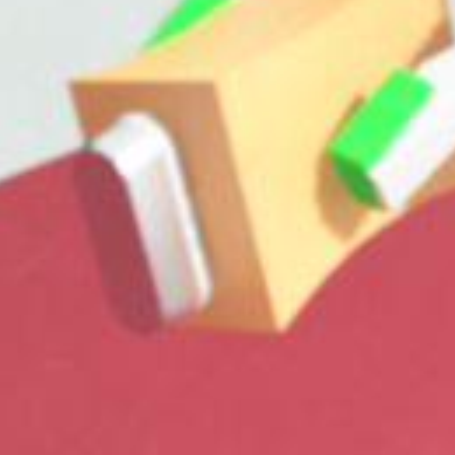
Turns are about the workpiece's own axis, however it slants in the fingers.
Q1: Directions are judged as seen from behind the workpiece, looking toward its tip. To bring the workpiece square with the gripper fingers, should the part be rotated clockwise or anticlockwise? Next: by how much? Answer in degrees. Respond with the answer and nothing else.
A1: 19° anticlockwise
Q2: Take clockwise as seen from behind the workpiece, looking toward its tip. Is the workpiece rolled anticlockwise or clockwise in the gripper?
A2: Clockwise
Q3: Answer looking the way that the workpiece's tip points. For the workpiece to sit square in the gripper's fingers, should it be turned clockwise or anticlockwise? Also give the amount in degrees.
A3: 19° anticlockwise
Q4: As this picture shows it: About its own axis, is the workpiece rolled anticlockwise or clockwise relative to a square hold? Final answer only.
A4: Anticlockwise
